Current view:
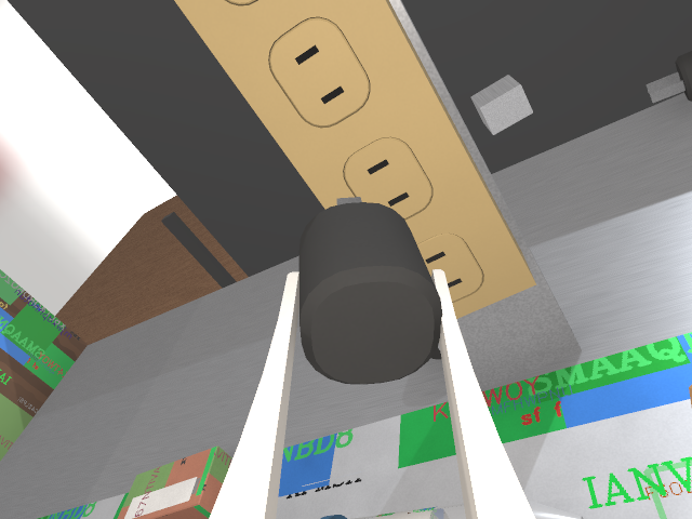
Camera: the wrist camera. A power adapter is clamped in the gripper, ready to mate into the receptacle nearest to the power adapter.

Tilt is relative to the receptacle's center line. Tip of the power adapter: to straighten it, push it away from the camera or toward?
Toward

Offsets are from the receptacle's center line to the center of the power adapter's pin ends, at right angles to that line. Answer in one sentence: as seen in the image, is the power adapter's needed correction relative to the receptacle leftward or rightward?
Its needed correction is rightward.

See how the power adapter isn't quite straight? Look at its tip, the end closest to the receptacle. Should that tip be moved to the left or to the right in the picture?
Right

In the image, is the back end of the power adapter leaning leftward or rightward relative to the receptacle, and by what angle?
Rightward, 7°

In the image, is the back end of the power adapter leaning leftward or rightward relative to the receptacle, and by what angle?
Rightward, 7°

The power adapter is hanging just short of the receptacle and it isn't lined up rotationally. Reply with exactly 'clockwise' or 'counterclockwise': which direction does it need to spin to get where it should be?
counterclockwise

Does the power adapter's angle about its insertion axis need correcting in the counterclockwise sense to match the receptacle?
Yes.

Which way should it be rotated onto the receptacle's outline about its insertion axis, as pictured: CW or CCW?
CCW

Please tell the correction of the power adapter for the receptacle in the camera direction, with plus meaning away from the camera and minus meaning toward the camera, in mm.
+0.8 mm
